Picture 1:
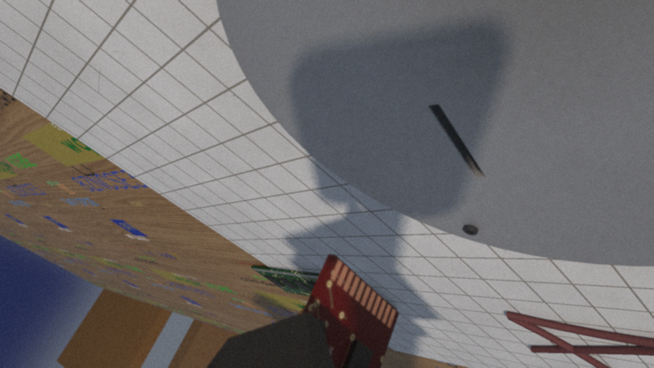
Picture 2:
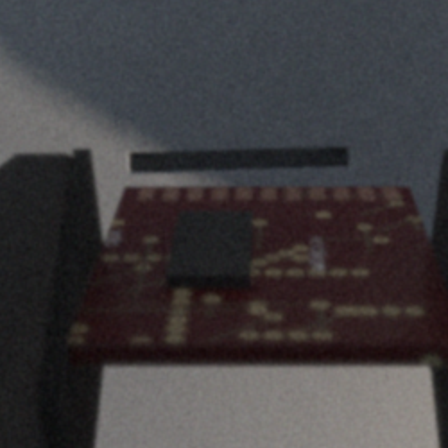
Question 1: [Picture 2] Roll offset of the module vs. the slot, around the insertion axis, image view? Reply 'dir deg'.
cw 2
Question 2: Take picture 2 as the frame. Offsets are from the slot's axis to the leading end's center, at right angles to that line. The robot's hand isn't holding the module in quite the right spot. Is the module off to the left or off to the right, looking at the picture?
It's off to the right.
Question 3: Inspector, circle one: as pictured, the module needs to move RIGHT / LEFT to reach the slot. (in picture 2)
Left
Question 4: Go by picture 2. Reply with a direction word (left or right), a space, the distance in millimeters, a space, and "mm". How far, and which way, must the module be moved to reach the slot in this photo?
left 3.2 mm
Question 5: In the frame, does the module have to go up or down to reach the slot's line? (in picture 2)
It has to go down in the frame.
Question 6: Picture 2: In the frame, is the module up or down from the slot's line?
It's up from the line in the frame.
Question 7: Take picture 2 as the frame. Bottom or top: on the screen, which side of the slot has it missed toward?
top
